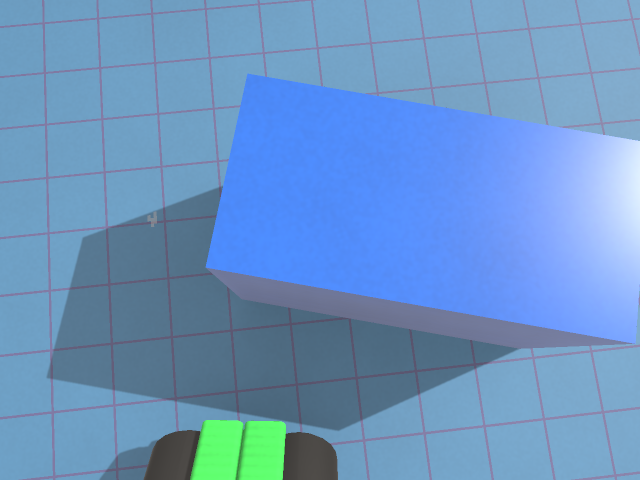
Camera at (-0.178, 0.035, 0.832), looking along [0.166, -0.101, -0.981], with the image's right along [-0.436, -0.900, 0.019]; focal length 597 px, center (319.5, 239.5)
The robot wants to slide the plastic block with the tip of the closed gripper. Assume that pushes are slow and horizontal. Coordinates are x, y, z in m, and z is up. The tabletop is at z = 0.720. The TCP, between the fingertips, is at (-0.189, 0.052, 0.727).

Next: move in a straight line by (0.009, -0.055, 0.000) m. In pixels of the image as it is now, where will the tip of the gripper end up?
(506, 268)

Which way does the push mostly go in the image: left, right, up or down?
right

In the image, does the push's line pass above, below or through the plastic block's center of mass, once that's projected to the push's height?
Below it

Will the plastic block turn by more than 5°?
Yes
